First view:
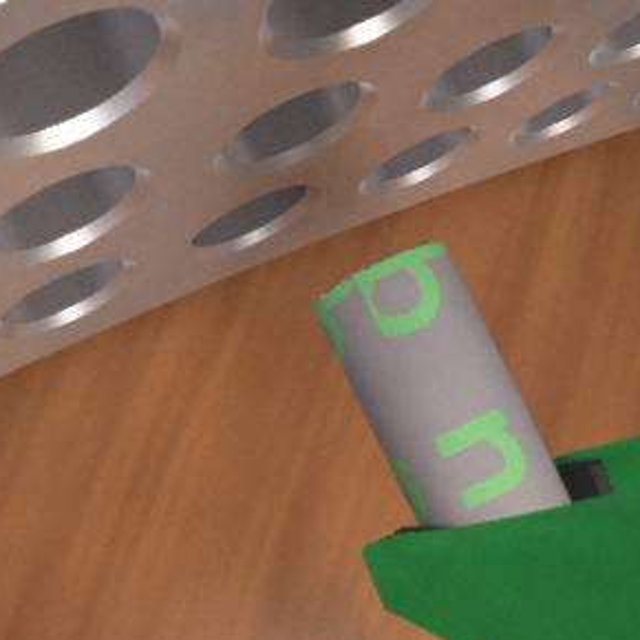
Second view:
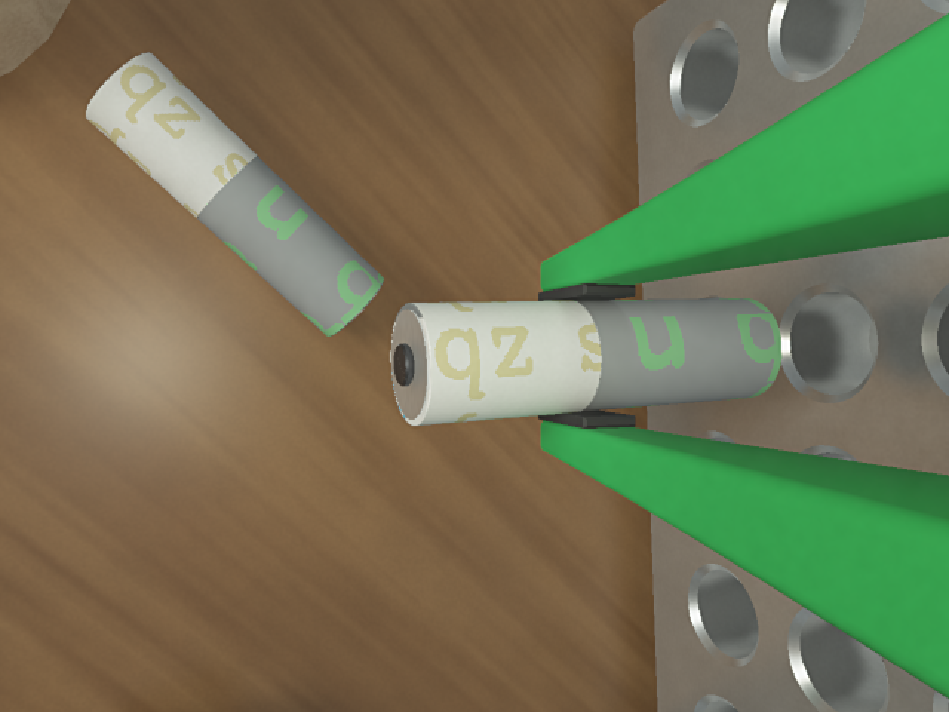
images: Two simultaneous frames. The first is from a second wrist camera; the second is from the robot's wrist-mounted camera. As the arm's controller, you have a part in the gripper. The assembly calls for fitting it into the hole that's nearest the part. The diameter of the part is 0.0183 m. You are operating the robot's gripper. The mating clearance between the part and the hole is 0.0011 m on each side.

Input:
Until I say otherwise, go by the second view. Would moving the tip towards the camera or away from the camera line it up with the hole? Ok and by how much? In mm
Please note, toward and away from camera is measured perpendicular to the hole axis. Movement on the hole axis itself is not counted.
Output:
1.9 mm away
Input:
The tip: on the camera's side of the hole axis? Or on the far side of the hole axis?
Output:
Camera's side
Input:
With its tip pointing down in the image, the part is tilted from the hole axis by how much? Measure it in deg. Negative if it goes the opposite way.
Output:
0
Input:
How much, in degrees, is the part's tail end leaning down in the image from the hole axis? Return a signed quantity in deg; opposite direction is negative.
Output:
0
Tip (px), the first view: (377, 275)
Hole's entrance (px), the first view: (296, 132)
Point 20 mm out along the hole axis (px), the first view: (365, 264)
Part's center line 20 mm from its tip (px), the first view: (449, 419)
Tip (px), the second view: (745, 347)
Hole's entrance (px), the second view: (824, 343)
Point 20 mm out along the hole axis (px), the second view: (746, 347)
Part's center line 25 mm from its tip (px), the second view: (631, 353)
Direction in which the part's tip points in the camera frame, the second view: [0.91, -0.04, 0.40]
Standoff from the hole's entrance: 22.2 mm
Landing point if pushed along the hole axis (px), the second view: (832, 343)
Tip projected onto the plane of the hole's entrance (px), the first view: (299, 125)
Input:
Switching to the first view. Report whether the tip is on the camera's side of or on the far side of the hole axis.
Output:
Camera's side
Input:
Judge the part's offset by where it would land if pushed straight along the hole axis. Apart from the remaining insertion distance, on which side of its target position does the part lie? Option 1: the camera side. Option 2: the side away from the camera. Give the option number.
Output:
1
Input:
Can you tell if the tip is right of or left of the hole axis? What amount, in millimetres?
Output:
0.8 mm right
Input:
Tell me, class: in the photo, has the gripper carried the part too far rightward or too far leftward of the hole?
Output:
It has carried it too far rightward.
